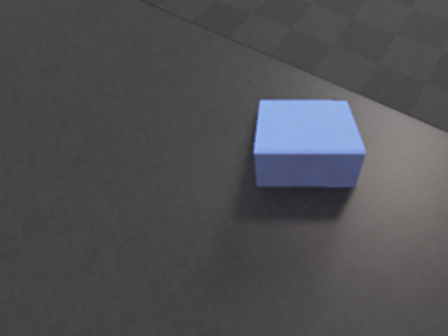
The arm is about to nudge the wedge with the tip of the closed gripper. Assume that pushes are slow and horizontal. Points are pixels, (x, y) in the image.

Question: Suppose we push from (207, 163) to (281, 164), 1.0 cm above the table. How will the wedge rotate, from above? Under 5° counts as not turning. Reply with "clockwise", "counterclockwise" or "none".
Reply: counterclockwise
